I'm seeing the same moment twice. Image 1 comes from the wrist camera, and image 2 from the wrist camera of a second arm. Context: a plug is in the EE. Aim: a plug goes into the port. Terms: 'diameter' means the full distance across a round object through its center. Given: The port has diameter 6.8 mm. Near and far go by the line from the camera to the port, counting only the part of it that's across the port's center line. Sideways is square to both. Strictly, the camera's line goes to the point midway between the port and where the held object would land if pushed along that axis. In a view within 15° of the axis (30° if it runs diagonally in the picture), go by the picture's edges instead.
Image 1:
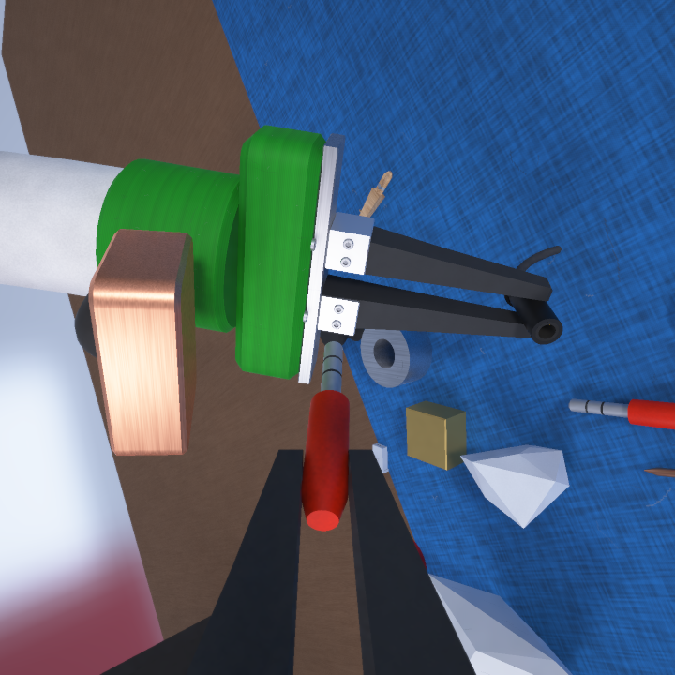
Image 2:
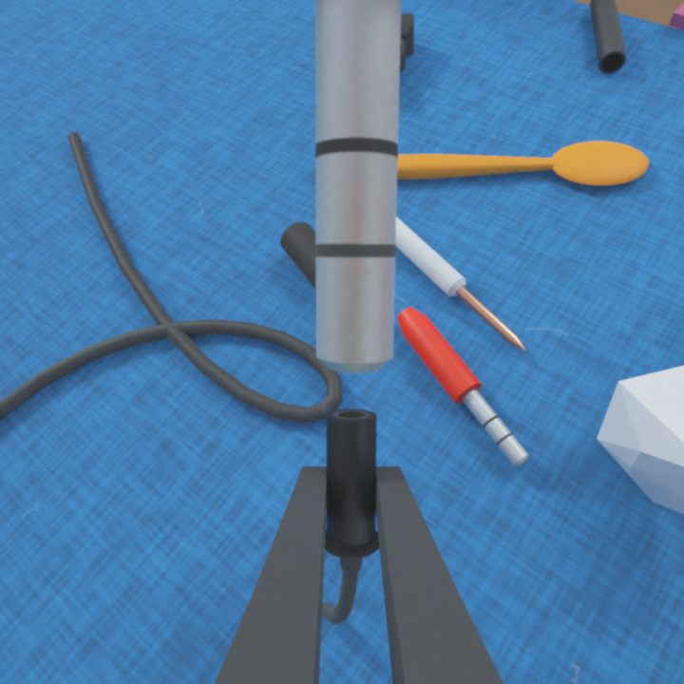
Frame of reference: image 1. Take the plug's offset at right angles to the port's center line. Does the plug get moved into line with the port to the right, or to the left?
right
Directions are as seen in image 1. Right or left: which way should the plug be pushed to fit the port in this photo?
It should be pushed to the right.
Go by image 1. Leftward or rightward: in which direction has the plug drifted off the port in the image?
Leftward
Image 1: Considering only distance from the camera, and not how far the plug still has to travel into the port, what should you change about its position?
Move it farther from the camera
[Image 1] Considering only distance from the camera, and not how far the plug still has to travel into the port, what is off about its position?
It is too close to the camera
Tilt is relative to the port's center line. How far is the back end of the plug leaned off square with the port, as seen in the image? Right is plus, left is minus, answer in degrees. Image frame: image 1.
-2.9°
